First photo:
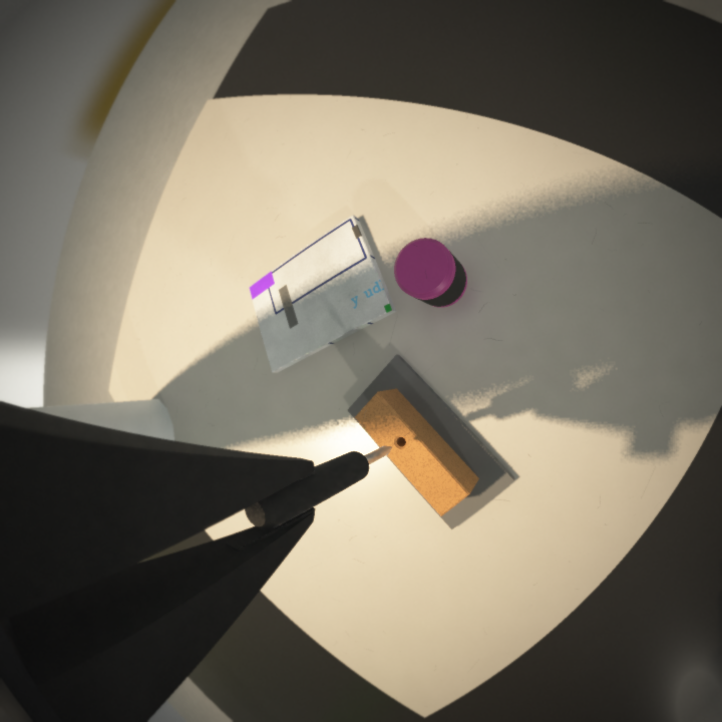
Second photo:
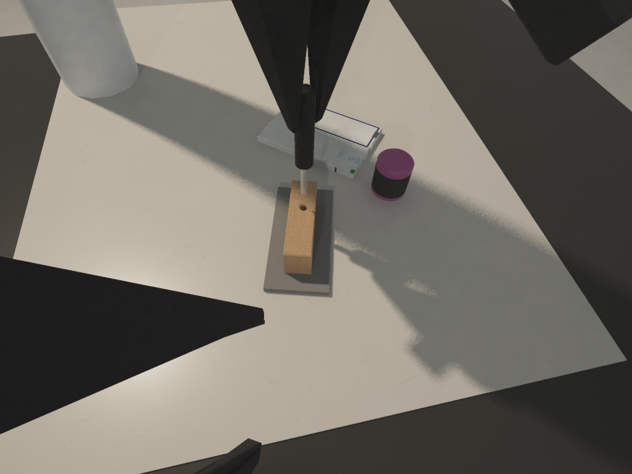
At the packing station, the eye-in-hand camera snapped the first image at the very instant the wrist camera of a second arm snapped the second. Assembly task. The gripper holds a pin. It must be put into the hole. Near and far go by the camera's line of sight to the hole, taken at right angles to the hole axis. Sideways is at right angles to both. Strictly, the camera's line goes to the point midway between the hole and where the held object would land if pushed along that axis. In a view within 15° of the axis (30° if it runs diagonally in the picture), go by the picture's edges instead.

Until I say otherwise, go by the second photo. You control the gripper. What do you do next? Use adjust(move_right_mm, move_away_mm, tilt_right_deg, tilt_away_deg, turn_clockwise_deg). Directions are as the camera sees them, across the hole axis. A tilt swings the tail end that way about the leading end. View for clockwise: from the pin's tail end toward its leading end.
adjust(-0.1, 0.2, 0, 0, 0)
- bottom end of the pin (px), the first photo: (391, 447)
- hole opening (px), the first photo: (400, 442)
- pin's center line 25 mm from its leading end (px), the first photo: (366, 460)
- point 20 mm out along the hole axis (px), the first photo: (383, 451)
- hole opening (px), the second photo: (303, 207)
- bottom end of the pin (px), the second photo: (303, 197)
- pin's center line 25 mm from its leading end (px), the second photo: (304, 172)
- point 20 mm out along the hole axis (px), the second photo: (303, 189)
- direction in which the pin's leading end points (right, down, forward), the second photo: [-0.03, 0.56, 0.83]
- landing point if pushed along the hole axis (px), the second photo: (303, 207)
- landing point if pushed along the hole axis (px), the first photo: (400, 442)
